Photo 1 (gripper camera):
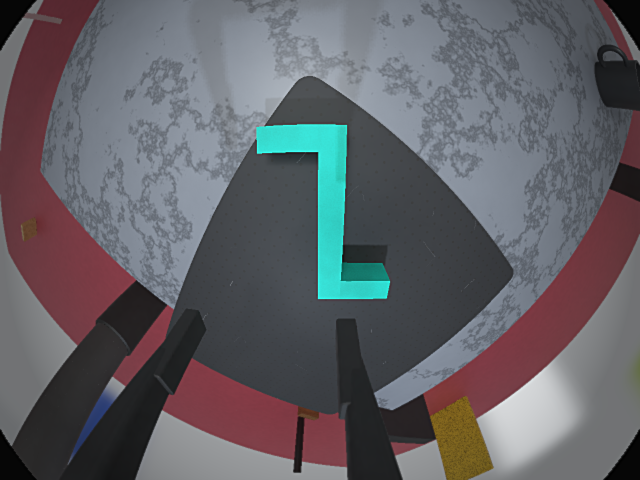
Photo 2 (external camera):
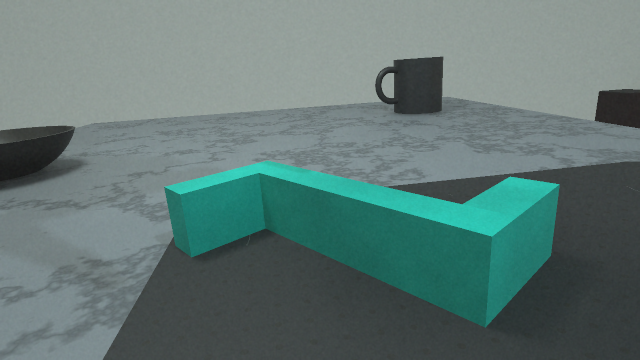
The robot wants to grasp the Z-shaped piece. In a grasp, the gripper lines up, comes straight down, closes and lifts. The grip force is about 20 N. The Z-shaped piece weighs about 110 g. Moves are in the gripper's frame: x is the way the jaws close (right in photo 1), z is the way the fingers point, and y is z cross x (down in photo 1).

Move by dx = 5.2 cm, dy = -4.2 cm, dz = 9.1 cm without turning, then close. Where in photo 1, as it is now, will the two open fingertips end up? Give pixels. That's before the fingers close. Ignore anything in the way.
(313, 192) and (399, 194)

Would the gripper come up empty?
No.
